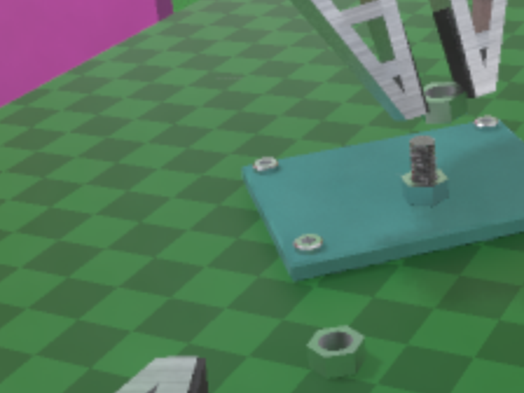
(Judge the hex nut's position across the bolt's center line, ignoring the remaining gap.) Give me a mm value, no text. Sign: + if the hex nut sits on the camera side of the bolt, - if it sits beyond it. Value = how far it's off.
12.9

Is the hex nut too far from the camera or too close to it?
Too close to the camera, by 12.9 mm.

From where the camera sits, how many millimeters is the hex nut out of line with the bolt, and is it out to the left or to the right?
5.0 mm, to the right
